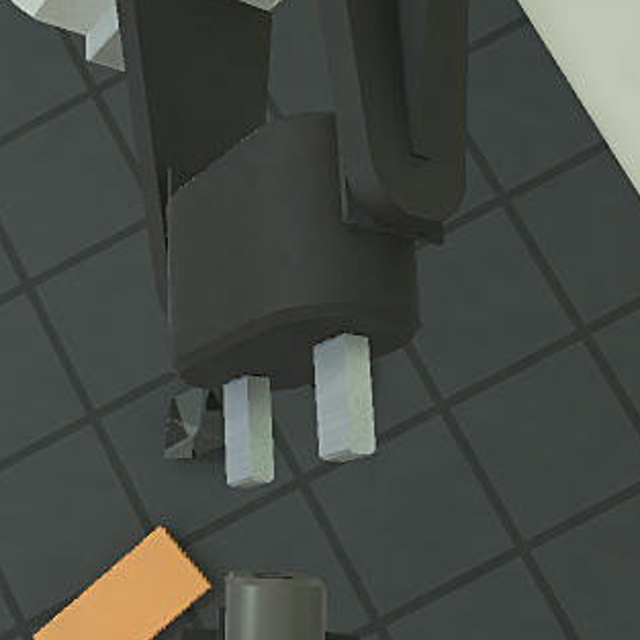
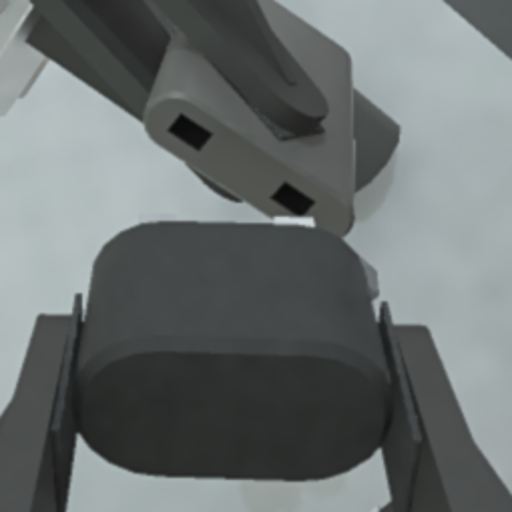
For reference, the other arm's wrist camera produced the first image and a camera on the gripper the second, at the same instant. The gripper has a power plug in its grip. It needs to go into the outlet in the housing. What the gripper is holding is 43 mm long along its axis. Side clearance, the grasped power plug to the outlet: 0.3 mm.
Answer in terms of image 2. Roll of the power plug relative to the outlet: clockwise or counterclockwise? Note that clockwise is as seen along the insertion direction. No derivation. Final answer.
Counterclockwise
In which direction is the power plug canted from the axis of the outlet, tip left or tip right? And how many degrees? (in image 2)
7° left
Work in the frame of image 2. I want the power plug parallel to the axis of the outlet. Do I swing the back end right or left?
Left
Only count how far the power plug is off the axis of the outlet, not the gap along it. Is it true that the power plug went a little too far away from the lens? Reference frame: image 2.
Yes
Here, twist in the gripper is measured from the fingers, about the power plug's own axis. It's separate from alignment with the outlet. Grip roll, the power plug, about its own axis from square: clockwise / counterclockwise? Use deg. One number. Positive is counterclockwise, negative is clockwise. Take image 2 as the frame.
0
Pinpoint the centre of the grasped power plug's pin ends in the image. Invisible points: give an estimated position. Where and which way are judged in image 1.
[295, 471]
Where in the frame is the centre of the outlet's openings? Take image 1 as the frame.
[270, 574]
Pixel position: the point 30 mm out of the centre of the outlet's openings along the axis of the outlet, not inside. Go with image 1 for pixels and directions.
[275, 353]
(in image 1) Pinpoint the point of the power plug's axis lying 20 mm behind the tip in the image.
[288, 330]
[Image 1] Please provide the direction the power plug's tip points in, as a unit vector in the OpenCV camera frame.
[0.04, 0.97, -0.22]
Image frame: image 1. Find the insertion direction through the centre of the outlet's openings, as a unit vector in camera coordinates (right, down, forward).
[-0.03, 0.99, -0.12]
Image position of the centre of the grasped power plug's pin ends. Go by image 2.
[225, 224]
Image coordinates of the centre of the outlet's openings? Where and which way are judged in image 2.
[241, 166]
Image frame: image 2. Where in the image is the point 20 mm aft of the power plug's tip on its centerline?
[228, 301]
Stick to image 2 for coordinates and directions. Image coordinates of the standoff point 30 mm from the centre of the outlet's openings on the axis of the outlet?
[224, 269]
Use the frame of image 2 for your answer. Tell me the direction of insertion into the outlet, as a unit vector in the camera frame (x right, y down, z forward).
[0.16, -0.46, 0.88]
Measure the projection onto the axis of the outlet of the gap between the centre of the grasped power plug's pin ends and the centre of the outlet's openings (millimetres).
14
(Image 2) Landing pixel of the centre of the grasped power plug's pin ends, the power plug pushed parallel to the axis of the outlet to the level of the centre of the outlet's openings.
[233, 179]
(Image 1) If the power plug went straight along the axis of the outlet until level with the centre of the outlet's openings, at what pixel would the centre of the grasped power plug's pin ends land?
[293, 575]
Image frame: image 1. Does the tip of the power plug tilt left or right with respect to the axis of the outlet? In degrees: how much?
4° right
